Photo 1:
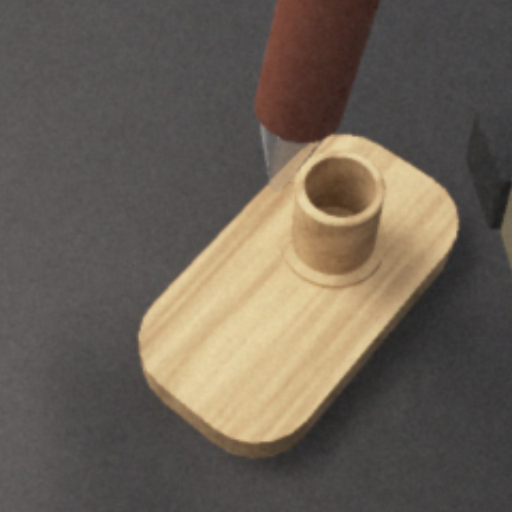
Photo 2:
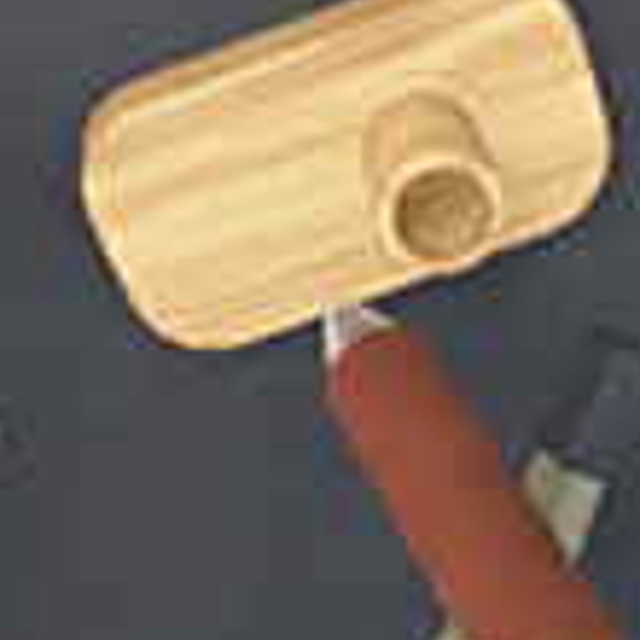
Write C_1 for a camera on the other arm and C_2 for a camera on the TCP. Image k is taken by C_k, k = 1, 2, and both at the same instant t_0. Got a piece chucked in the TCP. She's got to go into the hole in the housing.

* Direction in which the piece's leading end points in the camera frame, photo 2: [-0.35, -0.63, 0.70]
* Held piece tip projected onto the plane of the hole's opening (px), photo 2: (320, 238)
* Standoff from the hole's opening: 14.5 mm
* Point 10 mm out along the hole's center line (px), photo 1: (345, 151)
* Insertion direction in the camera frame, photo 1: [0.05, 0.54, 0.84]
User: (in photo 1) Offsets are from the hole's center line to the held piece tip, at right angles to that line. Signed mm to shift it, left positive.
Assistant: -9.6 mm
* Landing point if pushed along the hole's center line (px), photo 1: (274, 235)
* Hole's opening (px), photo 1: (340, 186)
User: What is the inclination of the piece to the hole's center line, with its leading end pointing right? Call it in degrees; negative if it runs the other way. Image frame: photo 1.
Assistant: -7
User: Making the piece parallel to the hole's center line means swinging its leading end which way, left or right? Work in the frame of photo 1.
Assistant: Right
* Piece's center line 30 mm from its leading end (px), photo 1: (316, 40)
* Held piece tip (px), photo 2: (334, 301)
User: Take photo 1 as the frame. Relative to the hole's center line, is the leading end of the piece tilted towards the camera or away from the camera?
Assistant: Towards
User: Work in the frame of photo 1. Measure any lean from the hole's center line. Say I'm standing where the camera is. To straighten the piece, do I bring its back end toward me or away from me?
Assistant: Toward
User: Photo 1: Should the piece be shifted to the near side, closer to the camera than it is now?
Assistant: No
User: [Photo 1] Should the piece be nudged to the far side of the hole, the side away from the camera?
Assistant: Yes
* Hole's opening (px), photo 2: (442, 215)
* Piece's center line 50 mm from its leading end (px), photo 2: (492, 557)
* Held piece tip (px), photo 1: (277, 185)
